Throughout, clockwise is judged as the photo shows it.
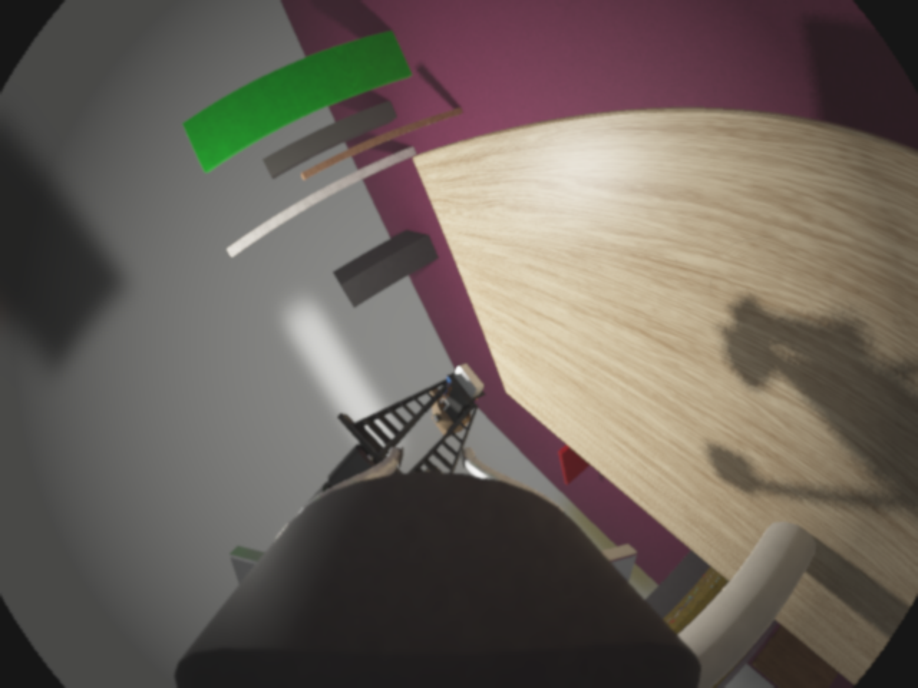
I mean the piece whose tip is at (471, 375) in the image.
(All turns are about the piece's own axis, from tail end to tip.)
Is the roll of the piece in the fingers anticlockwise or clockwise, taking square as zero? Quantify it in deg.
13 deg clockwise
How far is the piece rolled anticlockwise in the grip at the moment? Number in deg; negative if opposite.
-13
